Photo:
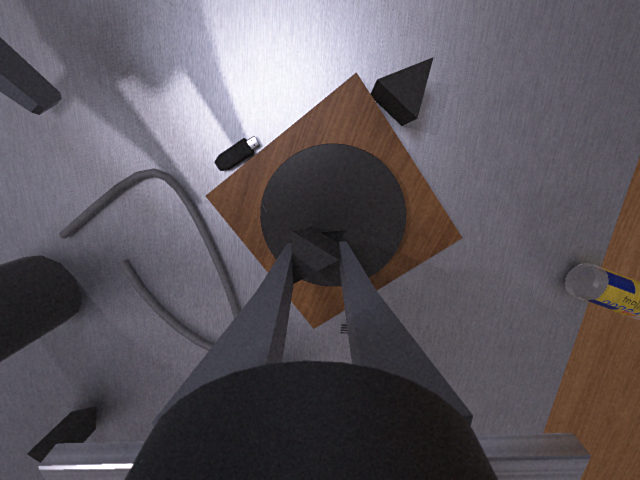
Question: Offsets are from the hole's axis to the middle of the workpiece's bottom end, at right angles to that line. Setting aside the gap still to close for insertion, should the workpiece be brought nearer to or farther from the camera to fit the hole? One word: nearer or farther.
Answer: nearer
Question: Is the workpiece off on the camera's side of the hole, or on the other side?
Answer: the other side
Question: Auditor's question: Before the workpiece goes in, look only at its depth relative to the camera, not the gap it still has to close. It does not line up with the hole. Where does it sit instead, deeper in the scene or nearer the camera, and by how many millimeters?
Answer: Deeper in the scene, 2.1 mm
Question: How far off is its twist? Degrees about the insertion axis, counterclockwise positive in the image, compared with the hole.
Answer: -35
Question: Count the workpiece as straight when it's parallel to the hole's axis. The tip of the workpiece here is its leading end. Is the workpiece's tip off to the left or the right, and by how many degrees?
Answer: The right, 10°
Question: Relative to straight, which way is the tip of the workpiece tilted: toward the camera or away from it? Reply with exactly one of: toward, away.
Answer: away
